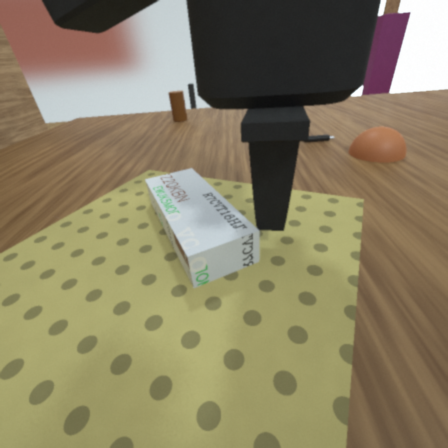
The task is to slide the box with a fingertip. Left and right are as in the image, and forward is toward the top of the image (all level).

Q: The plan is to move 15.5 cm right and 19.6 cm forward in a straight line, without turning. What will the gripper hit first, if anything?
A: The dome
